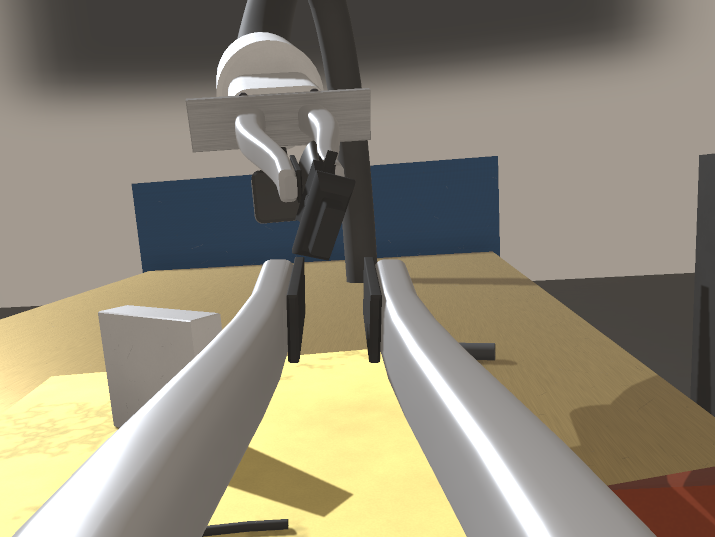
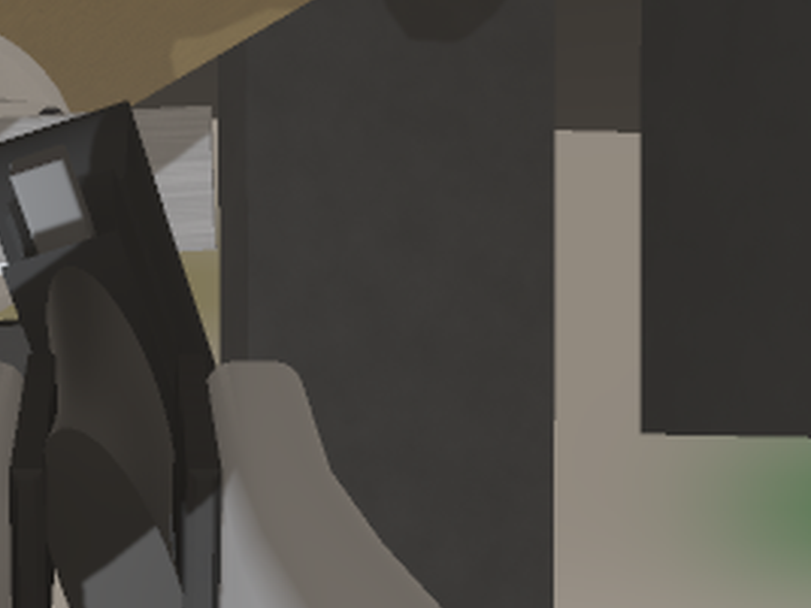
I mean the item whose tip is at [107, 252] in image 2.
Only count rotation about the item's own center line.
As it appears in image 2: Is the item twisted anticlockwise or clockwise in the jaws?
anticlockwise
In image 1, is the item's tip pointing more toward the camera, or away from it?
toward
